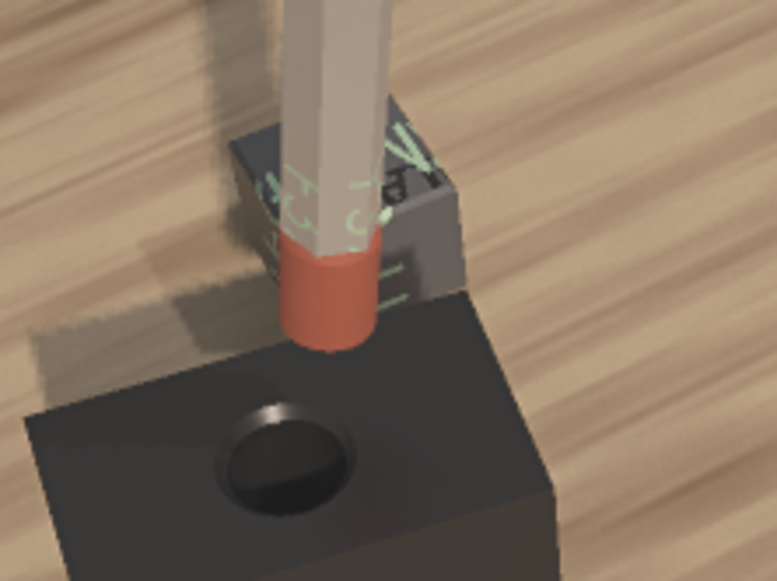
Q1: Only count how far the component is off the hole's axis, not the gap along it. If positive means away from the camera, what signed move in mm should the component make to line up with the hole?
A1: -6.2 mm
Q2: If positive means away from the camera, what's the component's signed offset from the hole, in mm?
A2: +6.2 mm
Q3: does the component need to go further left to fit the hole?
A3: yes
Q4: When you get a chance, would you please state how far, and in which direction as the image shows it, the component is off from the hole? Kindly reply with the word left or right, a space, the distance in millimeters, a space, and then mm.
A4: right 7.6 mm
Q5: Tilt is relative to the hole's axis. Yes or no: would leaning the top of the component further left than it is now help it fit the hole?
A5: yes
